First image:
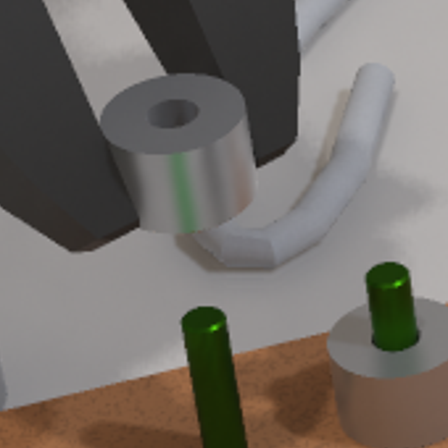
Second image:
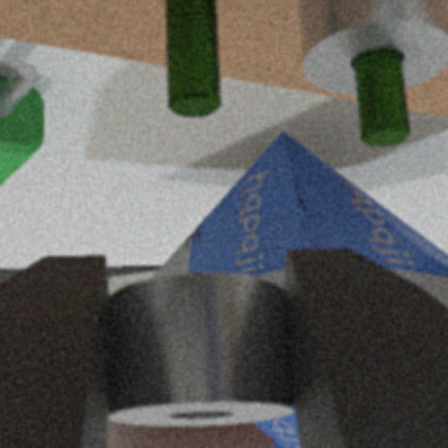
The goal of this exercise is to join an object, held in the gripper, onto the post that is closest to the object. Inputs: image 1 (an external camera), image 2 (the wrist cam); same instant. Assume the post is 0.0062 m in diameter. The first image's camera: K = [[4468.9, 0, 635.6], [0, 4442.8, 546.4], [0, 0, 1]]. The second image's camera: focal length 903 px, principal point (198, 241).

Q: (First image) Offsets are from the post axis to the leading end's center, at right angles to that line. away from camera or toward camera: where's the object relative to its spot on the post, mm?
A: toward camera, 1.9 mm
